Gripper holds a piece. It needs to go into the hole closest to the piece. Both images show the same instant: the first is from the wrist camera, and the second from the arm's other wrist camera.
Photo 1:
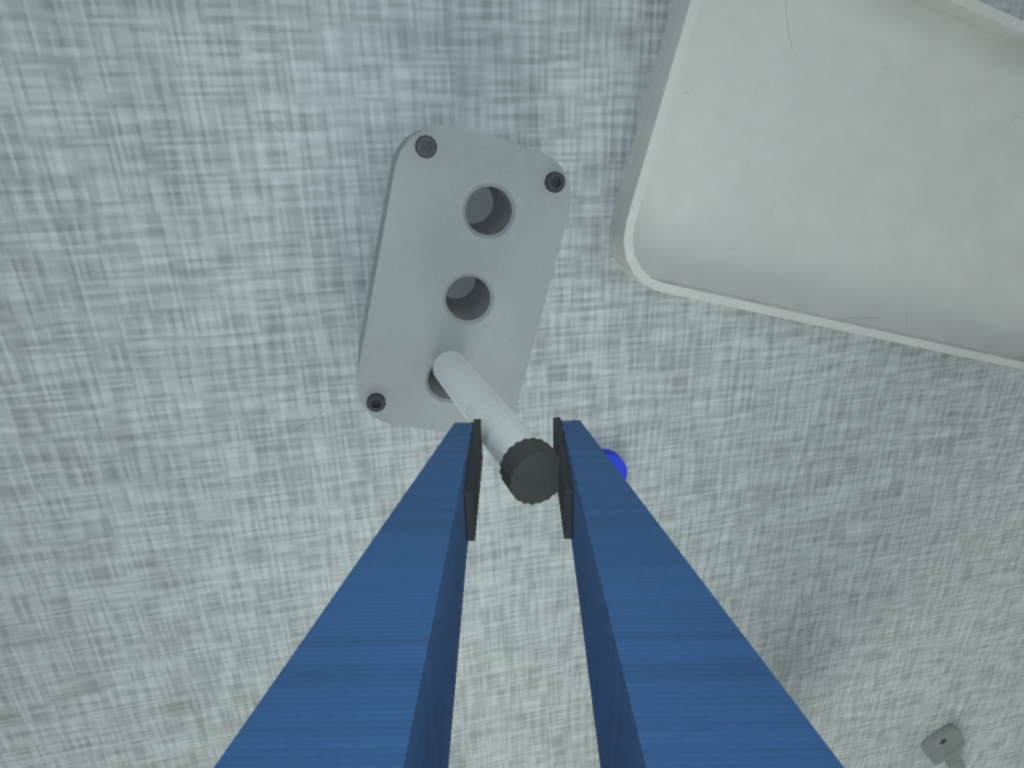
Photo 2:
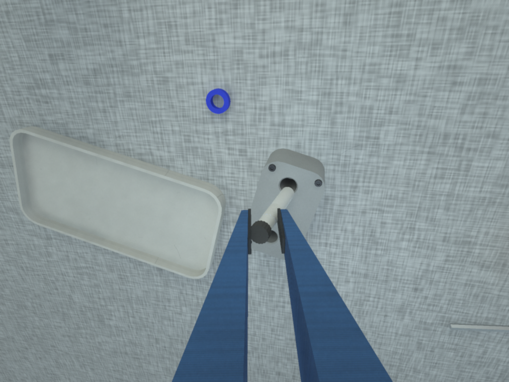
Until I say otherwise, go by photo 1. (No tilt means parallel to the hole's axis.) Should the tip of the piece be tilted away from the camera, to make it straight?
Yes

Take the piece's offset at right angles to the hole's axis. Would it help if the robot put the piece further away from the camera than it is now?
Yes

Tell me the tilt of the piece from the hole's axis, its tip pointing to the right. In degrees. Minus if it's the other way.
-8
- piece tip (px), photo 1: (448, 365)
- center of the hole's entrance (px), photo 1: (450, 380)
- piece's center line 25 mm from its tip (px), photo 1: (482, 408)
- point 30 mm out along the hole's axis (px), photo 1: (468, 432)
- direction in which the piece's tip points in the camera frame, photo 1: [-0.37, -0.38, 0.85]
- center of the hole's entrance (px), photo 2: (288, 186)
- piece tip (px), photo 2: (288, 192)
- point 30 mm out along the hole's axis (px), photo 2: (282, 209)
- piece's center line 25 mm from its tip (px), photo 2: (276, 209)
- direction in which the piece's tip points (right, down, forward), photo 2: [0.36, -0.38, 0.85]
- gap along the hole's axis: 0.8 mm
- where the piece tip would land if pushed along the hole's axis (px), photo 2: (288, 191)
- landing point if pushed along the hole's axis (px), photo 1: (448, 364)

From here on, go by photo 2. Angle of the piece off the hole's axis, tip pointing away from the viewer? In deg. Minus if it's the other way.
1

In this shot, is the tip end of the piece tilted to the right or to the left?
It's tilted to the right.

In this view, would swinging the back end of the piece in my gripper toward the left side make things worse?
Yes
